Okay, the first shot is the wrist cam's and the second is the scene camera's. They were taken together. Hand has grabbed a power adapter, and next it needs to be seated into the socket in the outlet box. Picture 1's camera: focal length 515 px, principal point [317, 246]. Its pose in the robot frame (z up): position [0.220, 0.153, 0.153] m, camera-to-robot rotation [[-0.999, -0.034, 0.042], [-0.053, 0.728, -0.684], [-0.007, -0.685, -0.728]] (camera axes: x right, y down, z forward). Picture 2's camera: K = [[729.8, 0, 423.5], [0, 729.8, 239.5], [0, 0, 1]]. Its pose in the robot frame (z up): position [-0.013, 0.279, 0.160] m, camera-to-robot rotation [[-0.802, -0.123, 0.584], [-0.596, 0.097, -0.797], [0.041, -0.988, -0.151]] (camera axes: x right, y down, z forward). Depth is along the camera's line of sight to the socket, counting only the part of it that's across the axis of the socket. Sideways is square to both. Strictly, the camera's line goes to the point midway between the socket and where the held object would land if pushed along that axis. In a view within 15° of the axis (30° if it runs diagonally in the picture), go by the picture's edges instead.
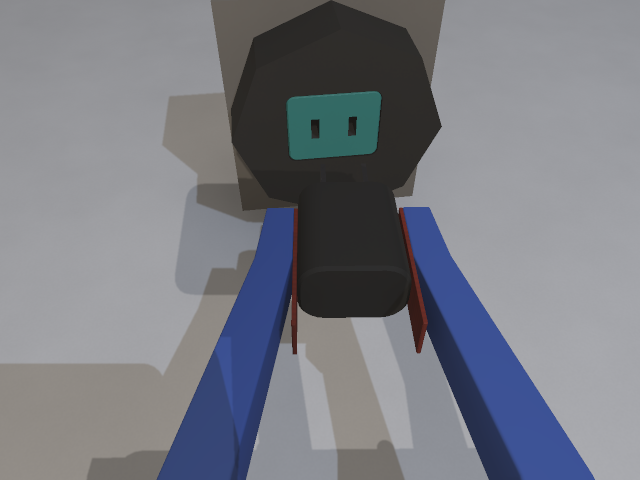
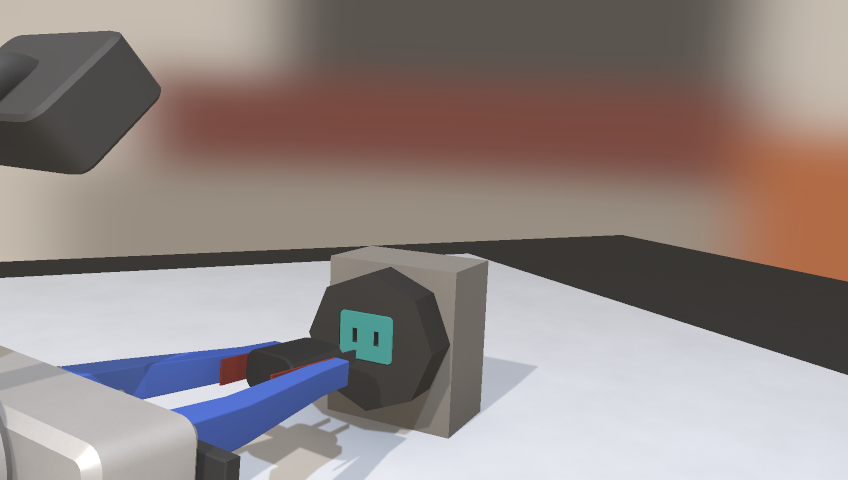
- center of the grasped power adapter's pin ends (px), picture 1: [342, 171]
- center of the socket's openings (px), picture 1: [333, 127]
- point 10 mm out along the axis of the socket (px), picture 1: [338, 145]
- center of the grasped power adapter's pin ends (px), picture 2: [344, 353]
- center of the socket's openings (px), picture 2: [365, 337]
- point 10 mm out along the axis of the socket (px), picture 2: [354, 341]
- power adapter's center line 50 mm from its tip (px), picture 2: [271, 373]
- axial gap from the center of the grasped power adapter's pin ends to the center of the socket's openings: 19.3 mm
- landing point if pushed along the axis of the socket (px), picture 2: [365, 343]
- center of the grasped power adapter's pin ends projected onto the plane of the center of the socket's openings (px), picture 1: [333, 136]

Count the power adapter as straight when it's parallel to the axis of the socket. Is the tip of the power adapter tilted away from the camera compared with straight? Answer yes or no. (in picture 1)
yes

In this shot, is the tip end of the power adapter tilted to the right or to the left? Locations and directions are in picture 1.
It's tilted to the right.

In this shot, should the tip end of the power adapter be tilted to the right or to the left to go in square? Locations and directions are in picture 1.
It should be tilted to the left.

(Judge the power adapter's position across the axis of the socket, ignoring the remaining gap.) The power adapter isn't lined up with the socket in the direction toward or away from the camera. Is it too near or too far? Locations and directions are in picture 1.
Too far

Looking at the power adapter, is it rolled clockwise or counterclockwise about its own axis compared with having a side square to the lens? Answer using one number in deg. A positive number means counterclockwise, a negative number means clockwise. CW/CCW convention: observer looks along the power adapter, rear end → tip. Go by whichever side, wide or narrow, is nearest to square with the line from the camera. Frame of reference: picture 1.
-6.6

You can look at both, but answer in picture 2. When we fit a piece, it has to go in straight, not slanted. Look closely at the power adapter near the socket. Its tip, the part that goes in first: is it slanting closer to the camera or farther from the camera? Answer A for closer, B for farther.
A

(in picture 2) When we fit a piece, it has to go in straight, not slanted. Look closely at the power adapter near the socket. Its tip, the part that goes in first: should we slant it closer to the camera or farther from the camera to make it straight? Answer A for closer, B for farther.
B
